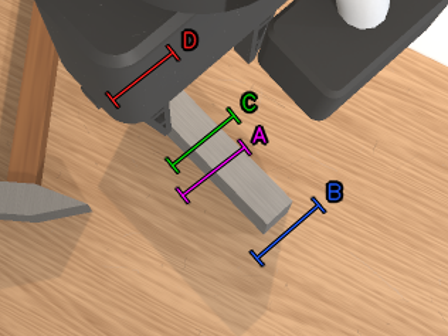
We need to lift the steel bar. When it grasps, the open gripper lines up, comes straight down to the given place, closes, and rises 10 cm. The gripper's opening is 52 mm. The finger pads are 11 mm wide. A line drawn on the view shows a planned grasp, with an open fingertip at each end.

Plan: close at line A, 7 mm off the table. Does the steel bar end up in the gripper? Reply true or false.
true
